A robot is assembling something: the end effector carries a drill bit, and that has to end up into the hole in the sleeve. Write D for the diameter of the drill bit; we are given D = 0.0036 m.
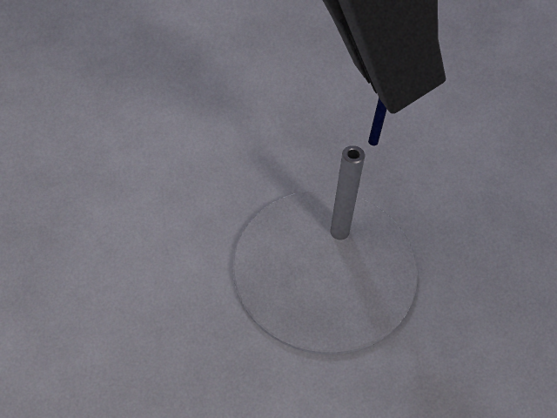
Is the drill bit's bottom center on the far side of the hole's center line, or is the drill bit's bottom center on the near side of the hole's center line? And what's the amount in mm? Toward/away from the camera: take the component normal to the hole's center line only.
Far side, 4.7 mm
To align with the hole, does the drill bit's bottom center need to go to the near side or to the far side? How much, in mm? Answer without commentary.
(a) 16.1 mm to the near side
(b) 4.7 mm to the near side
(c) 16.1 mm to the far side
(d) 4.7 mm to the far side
b
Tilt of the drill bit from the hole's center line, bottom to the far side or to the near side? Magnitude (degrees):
Near side, 2 degrees
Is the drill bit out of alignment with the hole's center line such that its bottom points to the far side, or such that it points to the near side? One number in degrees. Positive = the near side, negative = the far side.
2
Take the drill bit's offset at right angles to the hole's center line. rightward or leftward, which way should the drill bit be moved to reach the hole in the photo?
leftward
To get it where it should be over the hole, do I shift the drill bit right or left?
left
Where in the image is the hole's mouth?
(353, 153)
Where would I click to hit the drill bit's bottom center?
(373, 142)
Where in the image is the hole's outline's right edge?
(359, 154)
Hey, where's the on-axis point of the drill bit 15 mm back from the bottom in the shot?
(380, 112)
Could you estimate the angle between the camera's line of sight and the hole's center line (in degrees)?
40 degrees
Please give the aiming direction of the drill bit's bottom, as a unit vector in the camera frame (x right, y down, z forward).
[-0.05, 0.59, 0.81]
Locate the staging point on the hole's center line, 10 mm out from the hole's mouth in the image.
(357, 134)
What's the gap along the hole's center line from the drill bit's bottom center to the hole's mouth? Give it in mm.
2.2 mm
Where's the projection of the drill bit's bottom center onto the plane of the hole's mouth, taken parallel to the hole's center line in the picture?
(372, 146)
